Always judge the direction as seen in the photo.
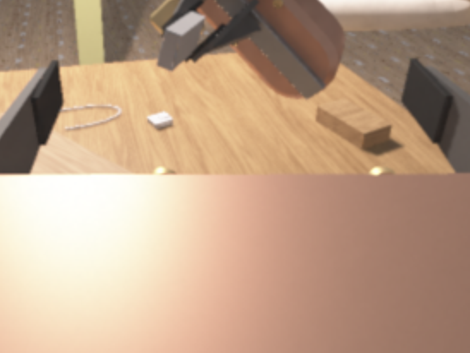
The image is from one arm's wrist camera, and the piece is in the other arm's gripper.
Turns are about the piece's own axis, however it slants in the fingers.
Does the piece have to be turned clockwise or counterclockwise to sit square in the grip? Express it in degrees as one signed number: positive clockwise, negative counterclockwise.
28

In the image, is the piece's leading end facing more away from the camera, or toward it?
toward
